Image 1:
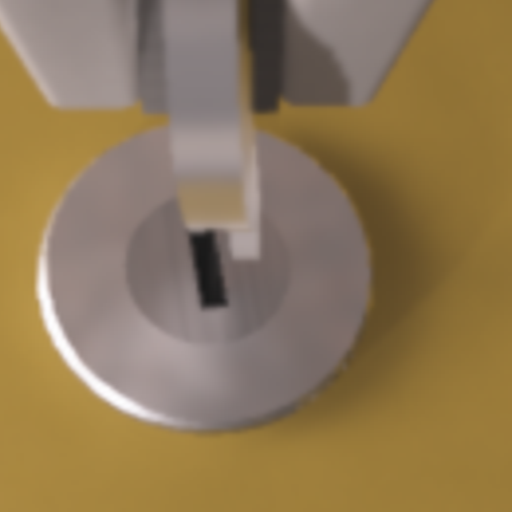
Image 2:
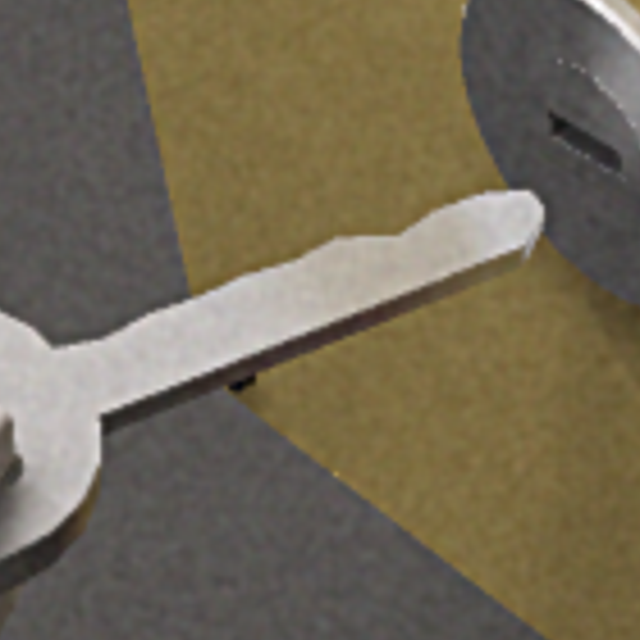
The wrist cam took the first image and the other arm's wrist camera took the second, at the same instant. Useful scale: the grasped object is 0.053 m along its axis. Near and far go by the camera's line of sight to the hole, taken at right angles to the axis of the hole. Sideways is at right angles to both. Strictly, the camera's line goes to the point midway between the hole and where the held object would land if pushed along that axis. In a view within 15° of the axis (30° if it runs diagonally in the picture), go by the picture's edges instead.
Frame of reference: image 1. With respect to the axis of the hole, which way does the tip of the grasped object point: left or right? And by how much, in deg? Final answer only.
5° right
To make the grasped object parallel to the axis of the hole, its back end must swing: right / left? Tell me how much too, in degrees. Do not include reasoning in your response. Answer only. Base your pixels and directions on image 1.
5° right
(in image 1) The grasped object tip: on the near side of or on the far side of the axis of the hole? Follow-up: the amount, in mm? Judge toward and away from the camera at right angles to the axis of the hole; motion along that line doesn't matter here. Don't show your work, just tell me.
0.5 mm to the far side
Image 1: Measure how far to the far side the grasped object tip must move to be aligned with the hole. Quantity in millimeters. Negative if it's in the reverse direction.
-0.5
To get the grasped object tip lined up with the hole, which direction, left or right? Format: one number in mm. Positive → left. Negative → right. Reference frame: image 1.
2.6
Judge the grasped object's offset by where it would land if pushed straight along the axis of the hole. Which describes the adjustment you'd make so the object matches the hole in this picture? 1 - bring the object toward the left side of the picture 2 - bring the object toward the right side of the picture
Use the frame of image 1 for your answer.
1
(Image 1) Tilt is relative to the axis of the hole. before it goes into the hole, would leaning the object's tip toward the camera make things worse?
no
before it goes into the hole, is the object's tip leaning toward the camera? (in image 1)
no
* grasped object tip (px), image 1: (247, 241)
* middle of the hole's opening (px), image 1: (207, 267)
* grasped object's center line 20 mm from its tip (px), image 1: (235, 151)
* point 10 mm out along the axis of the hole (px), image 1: (214, 209)
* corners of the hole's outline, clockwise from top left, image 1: (187, 229), (214, 225), (228, 307), (200, 310)
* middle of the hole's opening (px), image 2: (586, 143)
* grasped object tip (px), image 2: (535, 209)
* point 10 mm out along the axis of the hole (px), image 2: (468, 221)
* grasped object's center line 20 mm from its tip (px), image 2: (257, 318)
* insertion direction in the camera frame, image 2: [0.73, -0.41, 0.55]
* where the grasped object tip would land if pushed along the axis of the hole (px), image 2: (587, 174)
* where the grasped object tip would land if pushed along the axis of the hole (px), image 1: (243, 266)
